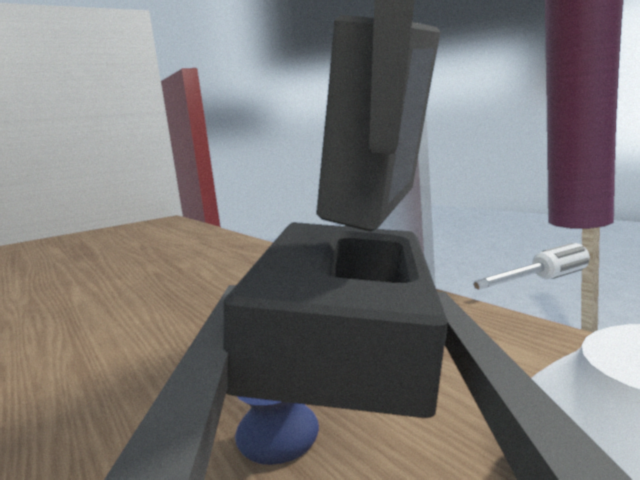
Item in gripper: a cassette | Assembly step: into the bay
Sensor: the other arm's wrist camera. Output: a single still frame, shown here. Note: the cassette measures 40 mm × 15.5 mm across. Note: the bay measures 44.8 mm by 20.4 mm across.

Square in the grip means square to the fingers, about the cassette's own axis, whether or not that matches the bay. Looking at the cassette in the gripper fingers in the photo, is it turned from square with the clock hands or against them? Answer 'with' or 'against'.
with
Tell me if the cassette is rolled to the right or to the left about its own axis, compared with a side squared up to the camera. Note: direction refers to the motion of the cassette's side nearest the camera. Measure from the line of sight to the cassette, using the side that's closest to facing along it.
Left
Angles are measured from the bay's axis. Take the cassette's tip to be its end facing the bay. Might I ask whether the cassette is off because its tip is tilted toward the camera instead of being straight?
No
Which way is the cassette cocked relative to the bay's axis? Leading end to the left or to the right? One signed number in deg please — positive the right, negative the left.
-3
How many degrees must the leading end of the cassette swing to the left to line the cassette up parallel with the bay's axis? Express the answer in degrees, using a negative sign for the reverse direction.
-3
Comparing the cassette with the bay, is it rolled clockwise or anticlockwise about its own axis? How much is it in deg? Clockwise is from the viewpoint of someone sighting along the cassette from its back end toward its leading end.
Clockwise, 15 degrees
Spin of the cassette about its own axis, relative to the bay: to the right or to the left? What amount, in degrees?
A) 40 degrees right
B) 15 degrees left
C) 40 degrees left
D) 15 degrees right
B
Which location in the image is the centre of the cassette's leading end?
[369, 202]
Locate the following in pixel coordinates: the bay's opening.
[369, 252]
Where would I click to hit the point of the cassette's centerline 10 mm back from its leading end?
[374, 166]
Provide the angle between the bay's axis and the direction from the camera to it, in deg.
75 degrees
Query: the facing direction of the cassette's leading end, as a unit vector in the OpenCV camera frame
[-0.09, 0.91, 0.40]
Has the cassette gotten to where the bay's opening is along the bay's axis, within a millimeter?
No
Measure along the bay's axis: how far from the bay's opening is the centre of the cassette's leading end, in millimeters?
14.2 mm
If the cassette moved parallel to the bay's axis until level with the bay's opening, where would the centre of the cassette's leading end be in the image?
[364, 253]
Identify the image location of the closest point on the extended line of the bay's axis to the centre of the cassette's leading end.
[373, 201]
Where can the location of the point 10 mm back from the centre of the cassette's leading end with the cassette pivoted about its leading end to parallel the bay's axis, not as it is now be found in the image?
[372, 164]
